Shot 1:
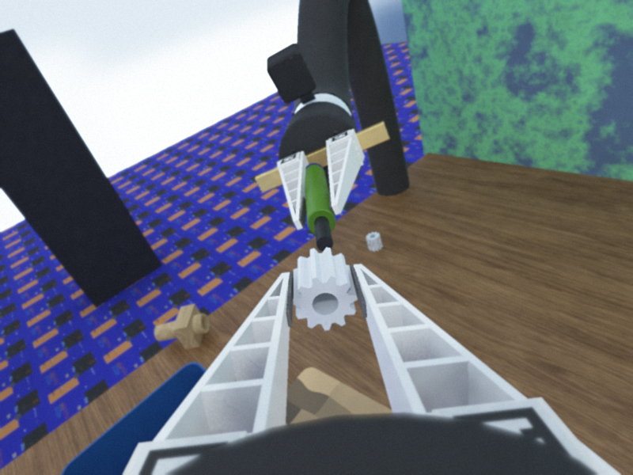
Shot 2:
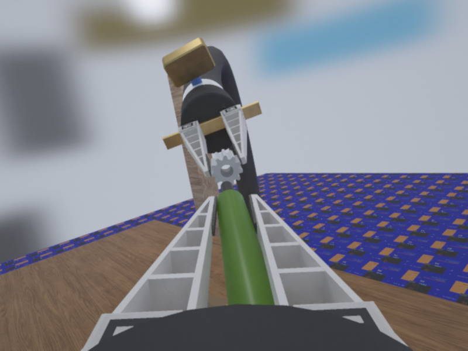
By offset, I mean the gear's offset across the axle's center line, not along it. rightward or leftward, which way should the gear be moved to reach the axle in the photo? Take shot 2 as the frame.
leftward

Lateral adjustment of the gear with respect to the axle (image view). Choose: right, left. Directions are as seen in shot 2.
Left

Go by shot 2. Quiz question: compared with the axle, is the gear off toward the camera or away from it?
Toward it
